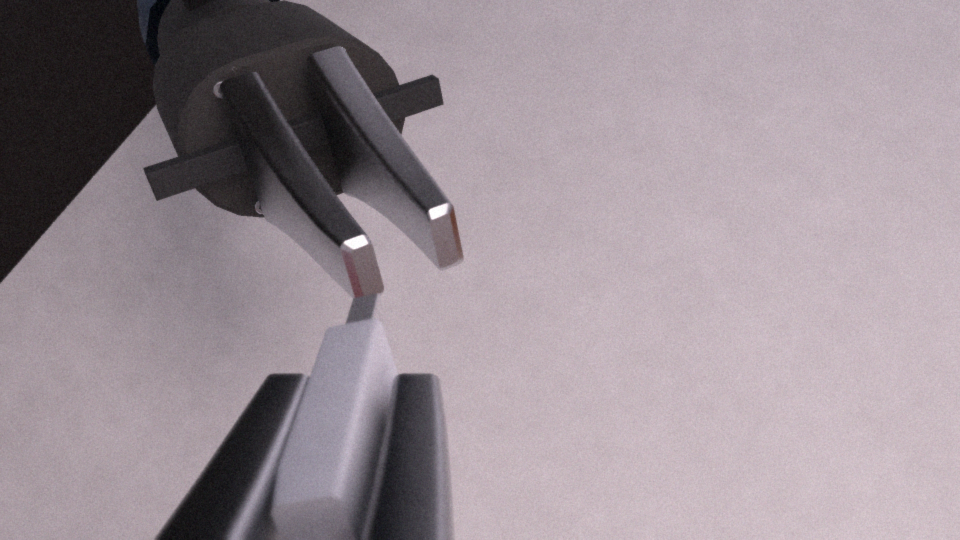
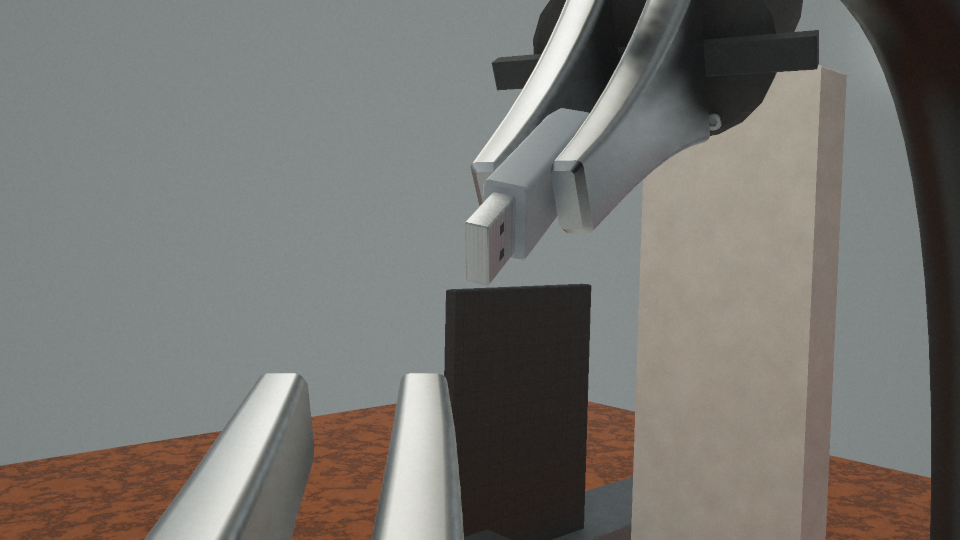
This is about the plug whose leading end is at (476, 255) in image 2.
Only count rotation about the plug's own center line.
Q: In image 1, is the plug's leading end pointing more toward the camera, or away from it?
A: away

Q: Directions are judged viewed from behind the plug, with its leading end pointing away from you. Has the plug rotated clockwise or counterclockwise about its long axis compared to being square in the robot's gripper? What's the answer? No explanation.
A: counterclockwise

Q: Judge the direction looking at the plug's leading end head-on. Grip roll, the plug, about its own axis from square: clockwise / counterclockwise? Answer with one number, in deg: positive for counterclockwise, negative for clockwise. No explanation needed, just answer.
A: -12

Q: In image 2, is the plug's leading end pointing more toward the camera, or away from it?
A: toward

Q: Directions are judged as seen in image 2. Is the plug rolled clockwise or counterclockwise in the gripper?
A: clockwise
